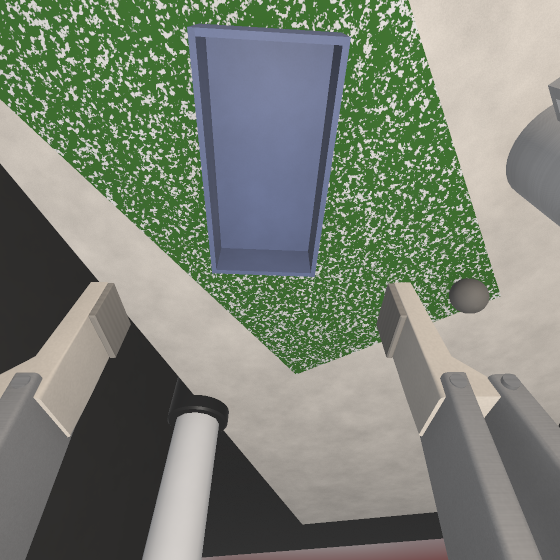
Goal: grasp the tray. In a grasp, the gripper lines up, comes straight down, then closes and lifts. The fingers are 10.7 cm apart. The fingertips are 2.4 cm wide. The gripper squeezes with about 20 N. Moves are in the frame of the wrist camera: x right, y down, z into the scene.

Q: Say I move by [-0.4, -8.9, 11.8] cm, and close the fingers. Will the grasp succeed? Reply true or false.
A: true

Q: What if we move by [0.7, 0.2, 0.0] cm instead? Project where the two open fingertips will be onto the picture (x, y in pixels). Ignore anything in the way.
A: [139, 309] and [397, 309]

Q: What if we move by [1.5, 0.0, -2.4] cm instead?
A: [136, 309] and [446, 309]

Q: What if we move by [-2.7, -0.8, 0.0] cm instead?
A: [58, 285] and [316, 286]

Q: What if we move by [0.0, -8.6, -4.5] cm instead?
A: [47, 6] and [429, 10]

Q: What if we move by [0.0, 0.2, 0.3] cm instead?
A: [126, 308] and [379, 309]

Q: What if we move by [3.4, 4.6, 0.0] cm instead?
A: [205, 414] and [463, 413]

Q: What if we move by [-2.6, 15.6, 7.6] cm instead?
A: [138, 538] and [305, 537]
